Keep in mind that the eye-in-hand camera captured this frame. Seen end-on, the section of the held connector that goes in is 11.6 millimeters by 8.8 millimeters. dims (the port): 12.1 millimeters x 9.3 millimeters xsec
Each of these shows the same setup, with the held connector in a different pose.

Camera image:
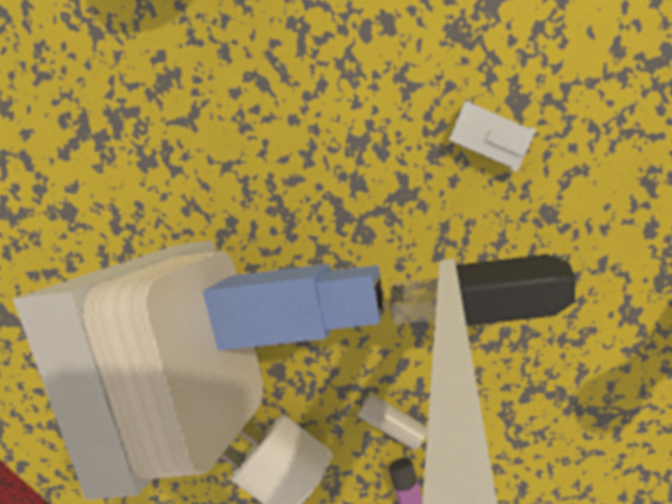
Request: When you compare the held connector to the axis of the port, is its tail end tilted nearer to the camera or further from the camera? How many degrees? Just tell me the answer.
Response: further, 1.2°

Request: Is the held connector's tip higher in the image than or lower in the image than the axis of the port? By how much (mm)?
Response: lower, 3.4 mm
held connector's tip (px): (392, 303)
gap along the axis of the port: 4.3 mm

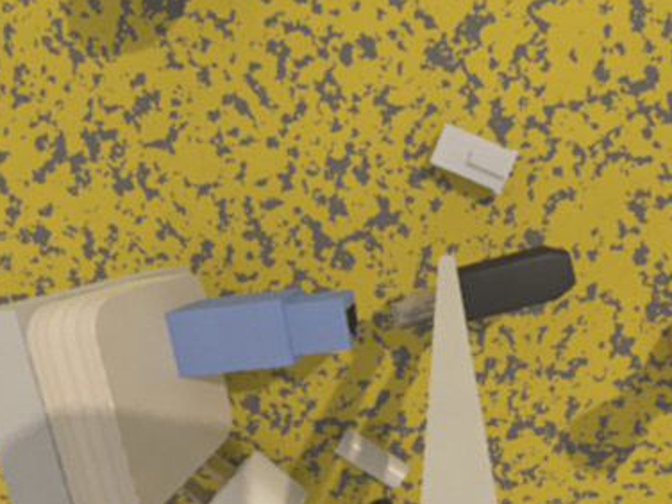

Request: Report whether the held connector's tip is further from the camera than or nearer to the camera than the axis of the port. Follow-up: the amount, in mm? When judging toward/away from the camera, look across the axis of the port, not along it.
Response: further, 5.5 mm

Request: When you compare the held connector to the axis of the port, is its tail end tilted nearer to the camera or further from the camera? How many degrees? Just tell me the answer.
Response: nearer, 1.1°

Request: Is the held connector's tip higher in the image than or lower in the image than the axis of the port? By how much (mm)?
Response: higher, 0.4 mm
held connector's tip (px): (394, 311)
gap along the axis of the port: 11.5 mm
